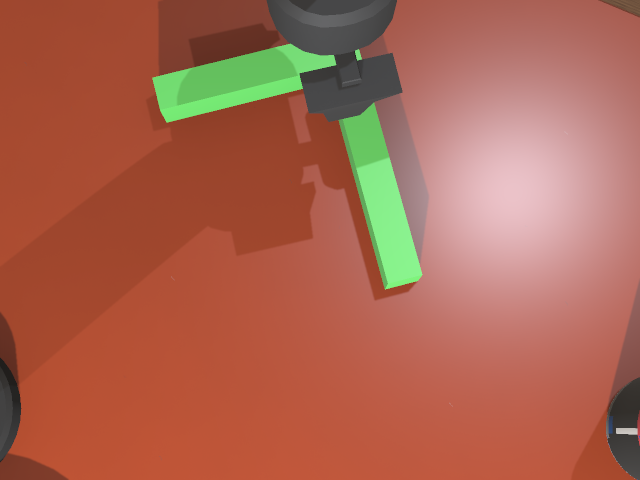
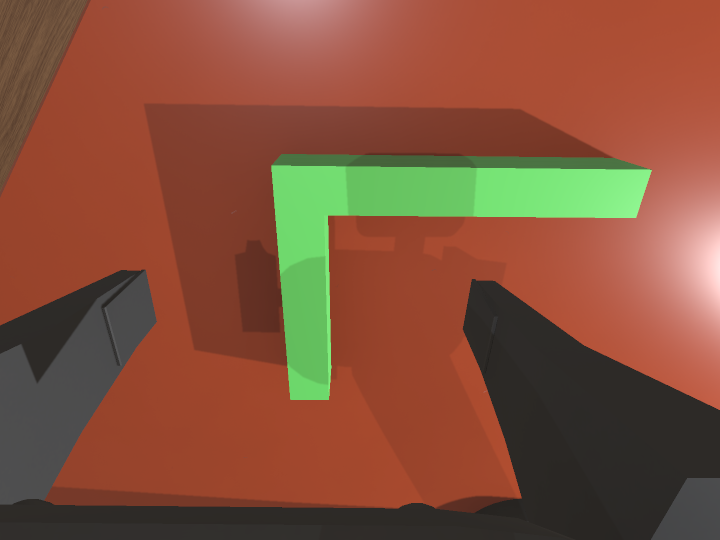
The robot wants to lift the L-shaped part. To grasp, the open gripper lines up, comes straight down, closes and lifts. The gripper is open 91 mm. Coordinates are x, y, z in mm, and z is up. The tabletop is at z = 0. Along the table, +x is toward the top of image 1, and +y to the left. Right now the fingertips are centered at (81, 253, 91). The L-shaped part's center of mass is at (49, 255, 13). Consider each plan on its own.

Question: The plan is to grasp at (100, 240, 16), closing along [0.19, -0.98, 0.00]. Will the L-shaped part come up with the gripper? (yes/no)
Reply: no

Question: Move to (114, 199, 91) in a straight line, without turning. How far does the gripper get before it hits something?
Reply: All the way

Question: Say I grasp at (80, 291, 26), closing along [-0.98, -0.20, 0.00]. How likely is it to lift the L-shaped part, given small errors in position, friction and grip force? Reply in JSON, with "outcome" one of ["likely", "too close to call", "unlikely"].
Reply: {"outcome": "too close to call"}

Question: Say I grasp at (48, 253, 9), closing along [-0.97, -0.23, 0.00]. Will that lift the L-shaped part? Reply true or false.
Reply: false

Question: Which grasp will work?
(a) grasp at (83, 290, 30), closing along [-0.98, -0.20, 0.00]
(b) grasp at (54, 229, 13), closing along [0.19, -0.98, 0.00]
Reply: (b)

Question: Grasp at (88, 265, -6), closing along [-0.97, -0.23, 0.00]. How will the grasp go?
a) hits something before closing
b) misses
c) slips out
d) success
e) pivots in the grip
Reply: a

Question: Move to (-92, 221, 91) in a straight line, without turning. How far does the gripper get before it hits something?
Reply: All the way
